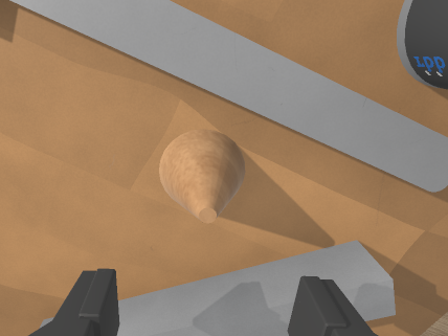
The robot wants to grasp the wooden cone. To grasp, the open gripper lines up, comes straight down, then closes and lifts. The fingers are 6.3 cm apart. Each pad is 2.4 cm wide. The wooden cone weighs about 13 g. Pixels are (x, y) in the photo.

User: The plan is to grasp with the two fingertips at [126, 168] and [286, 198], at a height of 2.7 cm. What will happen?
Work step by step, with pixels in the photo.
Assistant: Way in: clear.
The fingers overlap it by 1.5 cm from their tips.
Width at the pads: 1.7 cm
Once gripped, the pads press on it about 25° from head-on.
Weight: about 13 g
Center of mass: [203, 181], 0.1 cm horizontally from the middle of where it's gripped
The pads can hold that.
Answer: It's held firmly, and lifts cleanly.
